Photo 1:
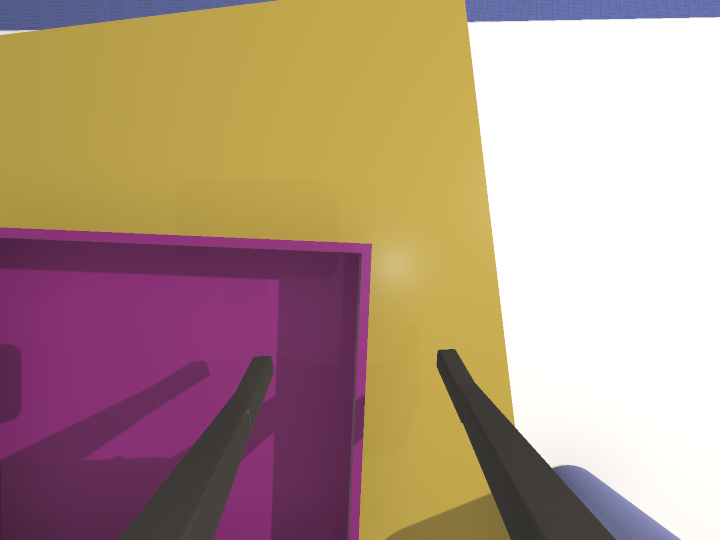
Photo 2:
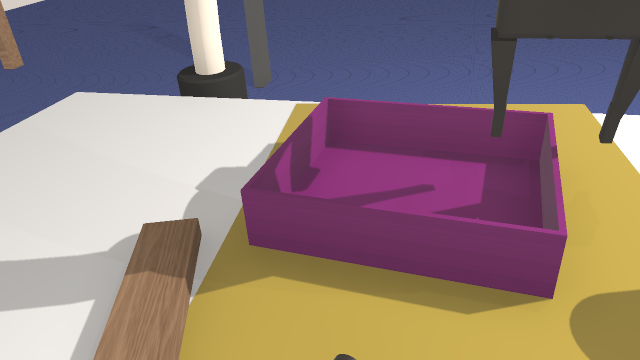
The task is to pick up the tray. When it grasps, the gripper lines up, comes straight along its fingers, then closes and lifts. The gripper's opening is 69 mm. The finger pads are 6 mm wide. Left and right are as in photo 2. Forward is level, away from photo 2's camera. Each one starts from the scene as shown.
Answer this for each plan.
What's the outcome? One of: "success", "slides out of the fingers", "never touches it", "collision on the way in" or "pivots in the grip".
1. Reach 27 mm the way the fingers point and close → success
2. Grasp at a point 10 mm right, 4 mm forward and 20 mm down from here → success
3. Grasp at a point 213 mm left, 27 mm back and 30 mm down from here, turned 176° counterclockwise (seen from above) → success
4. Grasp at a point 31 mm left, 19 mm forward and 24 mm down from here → collision on the way in
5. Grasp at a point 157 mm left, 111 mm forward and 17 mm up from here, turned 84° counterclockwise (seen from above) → never touches it
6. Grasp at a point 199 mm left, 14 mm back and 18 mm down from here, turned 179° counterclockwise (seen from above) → success
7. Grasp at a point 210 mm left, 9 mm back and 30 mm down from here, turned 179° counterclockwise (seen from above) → success
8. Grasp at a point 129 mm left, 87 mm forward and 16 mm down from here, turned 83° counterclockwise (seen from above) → success
